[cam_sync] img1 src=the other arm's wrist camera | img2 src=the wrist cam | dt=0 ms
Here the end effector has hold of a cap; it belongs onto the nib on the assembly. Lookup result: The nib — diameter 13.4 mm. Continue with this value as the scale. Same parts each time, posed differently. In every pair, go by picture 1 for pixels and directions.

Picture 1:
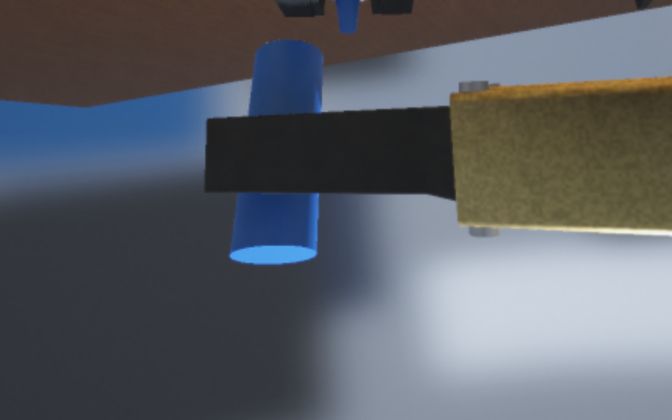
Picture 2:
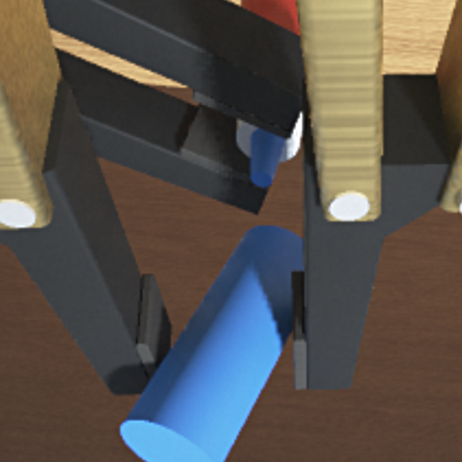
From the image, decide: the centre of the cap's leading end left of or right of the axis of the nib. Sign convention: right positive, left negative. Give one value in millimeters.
-15
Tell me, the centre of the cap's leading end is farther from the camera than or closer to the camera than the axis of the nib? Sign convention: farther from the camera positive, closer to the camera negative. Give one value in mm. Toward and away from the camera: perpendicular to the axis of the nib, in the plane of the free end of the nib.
12
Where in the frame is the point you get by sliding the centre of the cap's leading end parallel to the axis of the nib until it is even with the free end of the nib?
(290, 42)

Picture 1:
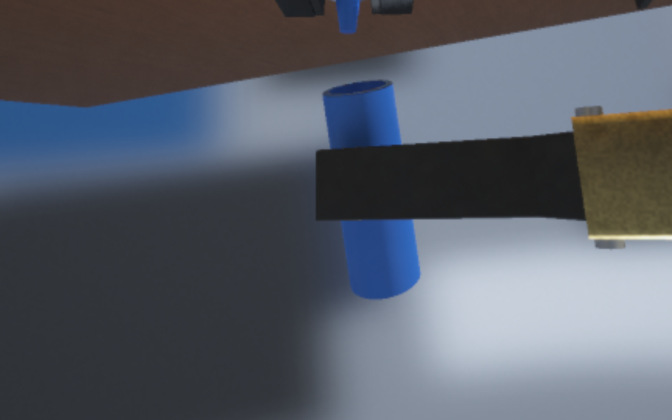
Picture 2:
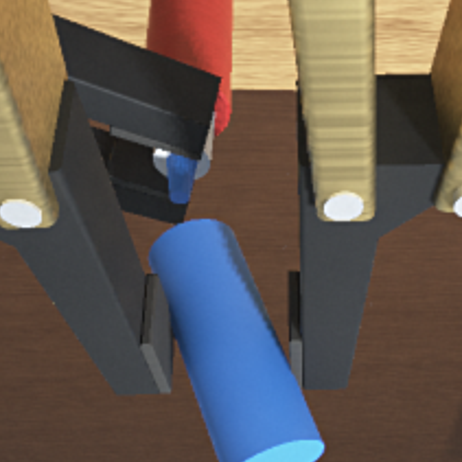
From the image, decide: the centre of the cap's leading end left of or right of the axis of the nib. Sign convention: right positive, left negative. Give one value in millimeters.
2
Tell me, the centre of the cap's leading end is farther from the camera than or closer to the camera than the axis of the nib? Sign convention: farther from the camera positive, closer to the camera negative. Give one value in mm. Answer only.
3
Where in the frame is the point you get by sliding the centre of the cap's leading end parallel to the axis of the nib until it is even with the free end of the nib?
(356, 34)

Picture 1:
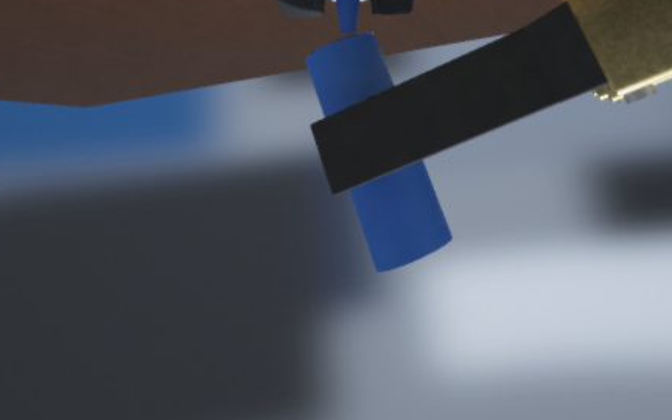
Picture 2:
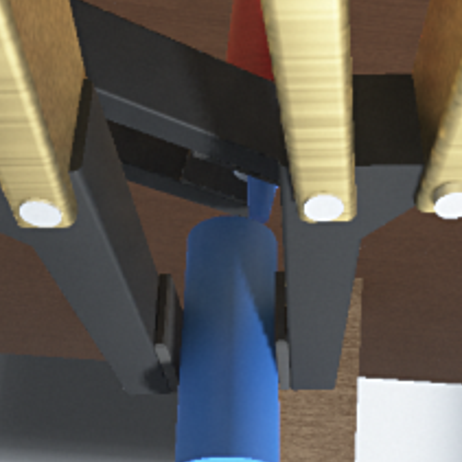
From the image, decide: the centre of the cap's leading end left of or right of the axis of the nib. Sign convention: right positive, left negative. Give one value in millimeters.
-2
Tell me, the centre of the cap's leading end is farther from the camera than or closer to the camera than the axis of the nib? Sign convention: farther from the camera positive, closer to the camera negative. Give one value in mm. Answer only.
-4
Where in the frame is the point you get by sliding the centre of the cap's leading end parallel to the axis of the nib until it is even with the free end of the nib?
(340, 27)
